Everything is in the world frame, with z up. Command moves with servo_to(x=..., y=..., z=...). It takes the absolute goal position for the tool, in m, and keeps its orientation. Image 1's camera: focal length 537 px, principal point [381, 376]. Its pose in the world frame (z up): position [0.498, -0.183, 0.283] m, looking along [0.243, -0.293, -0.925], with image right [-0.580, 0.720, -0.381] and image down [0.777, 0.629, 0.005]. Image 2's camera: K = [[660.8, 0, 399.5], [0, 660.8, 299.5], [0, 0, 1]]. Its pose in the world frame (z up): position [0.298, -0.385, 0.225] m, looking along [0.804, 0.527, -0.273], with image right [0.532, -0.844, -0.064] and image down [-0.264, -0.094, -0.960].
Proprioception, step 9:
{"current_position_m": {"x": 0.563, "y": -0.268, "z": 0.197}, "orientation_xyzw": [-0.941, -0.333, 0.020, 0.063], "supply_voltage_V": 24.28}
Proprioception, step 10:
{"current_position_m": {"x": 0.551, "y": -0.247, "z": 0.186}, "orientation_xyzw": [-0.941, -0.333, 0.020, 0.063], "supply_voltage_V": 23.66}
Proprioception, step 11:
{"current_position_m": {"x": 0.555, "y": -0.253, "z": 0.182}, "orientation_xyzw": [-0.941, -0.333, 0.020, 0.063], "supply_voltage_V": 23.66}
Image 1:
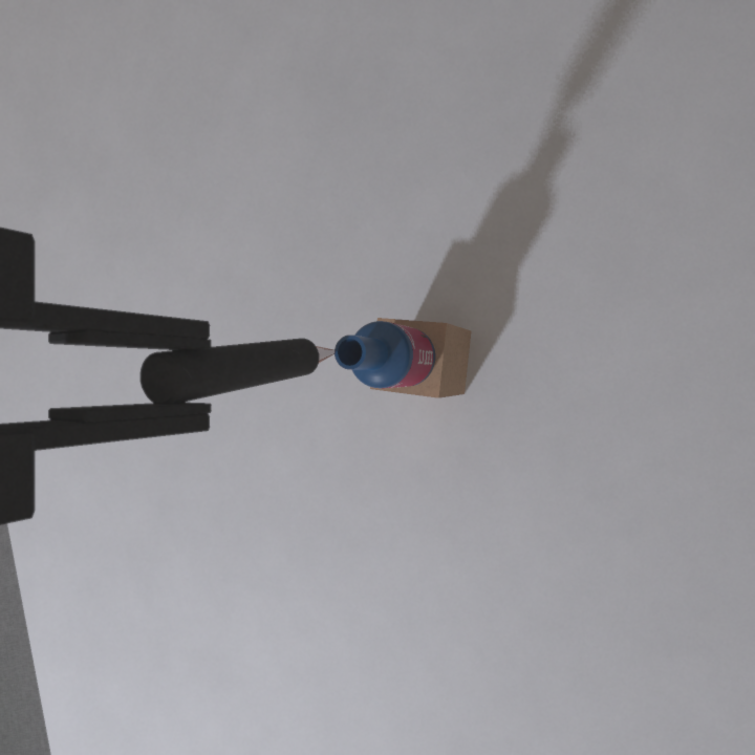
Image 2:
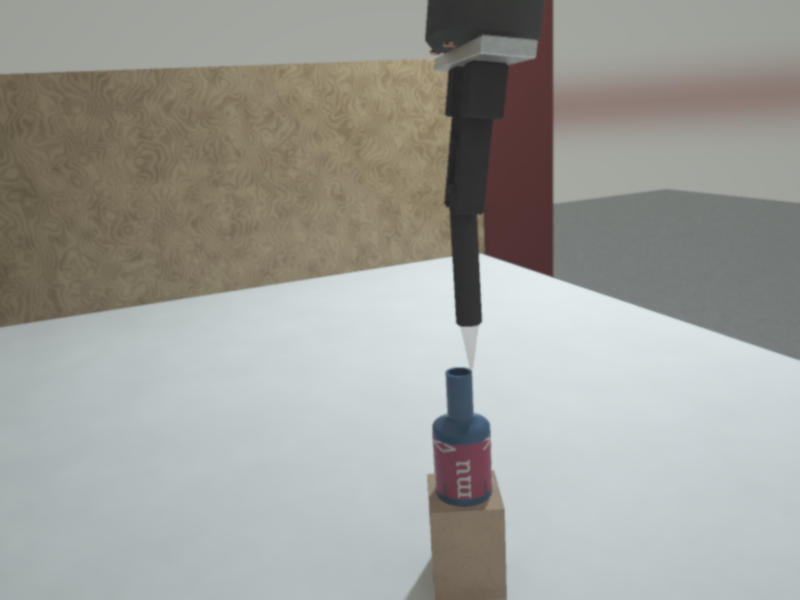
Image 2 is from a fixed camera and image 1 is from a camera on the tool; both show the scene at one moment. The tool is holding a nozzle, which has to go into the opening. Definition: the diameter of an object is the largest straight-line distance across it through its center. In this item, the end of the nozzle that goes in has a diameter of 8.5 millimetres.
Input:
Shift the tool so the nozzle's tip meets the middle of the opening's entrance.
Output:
servo_to(x=0.551, y=-0.248, z=0.181)
